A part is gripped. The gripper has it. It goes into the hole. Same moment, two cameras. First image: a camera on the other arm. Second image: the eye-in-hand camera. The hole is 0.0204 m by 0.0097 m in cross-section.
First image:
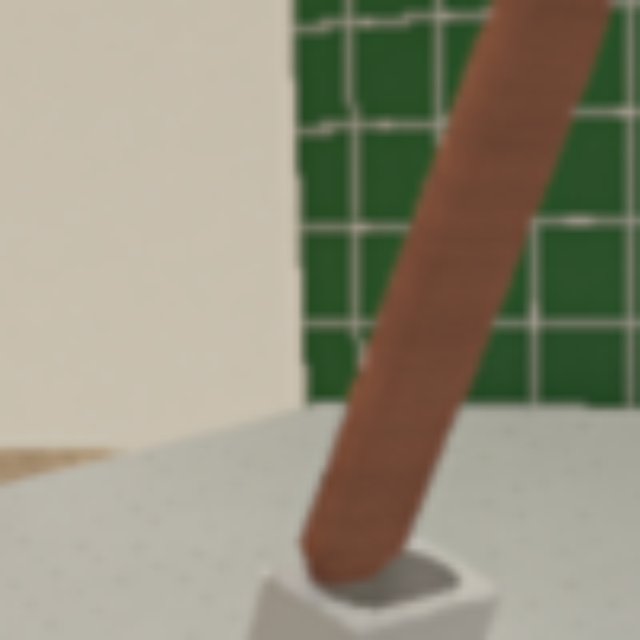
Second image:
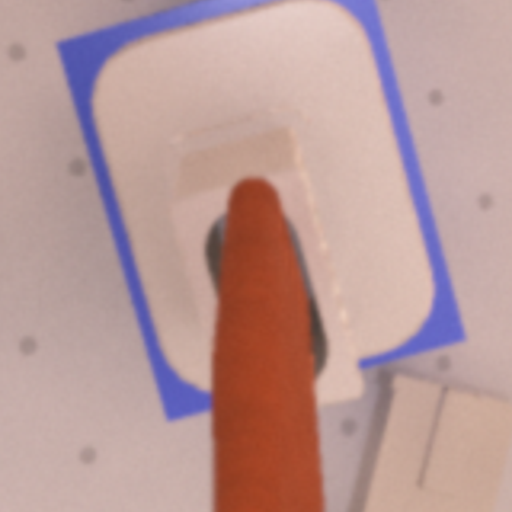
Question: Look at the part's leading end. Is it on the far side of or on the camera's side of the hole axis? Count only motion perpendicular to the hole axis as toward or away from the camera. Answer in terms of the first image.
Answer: Camera's side
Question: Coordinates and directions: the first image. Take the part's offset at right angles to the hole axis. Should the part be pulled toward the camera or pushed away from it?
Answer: pushed
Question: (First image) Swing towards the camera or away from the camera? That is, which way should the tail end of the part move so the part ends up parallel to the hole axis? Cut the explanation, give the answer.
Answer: Towards
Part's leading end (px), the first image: (341, 576)
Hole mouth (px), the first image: (386, 578)
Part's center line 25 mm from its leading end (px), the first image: (421, 361)
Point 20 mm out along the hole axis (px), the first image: (440, 409)
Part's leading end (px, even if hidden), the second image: (268, 243)
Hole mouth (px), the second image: (266, 300)
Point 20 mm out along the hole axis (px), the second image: (269, 346)
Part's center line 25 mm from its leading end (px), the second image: (268, 311)
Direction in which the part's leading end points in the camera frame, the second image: [0.00, -0.19, 0.98]
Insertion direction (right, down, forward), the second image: [-0.01, -0.13, 0.99]
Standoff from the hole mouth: 0 mm
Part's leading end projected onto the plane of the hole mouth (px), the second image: (268, 242)
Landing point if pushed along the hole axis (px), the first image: (340, 579)
